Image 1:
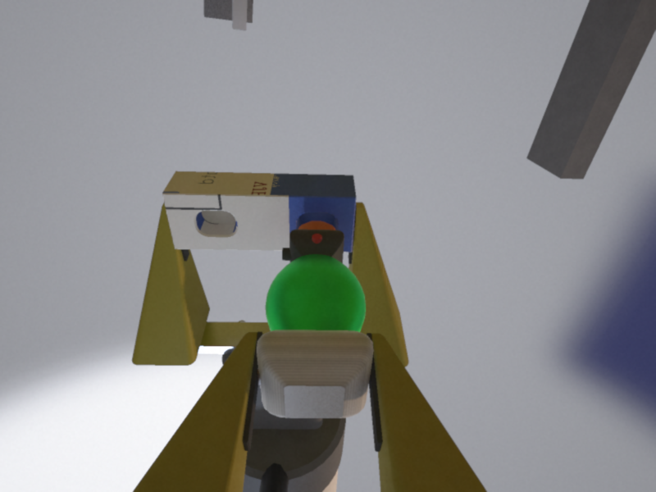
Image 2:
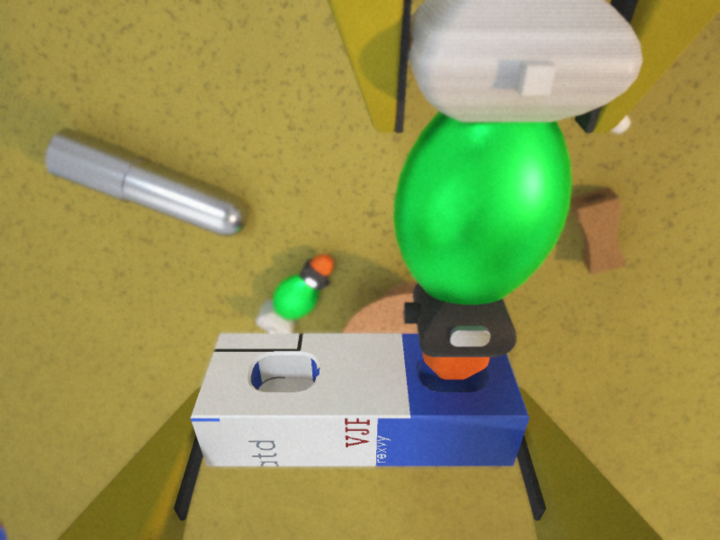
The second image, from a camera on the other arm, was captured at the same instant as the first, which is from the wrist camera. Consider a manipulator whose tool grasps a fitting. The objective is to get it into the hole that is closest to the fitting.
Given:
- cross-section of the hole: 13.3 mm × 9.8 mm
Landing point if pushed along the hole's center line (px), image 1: (317, 226)
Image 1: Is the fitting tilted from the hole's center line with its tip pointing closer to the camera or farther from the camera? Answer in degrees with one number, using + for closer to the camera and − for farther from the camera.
0
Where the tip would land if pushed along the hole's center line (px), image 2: (451, 371)
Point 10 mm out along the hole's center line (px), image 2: (457, 334)
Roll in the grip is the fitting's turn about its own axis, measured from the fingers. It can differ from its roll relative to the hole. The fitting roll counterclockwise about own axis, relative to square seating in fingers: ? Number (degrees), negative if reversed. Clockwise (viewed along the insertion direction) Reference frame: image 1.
0
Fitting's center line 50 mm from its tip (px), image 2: (493, 125)
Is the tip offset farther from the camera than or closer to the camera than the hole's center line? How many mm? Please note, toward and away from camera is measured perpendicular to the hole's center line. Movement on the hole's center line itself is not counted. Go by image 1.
Farther, 0.2 mm
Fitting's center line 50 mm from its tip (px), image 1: (315, 341)
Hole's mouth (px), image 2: (451, 370)
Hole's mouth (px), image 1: (317, 225)
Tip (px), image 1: (317, 227)
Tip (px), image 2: (452, 370)
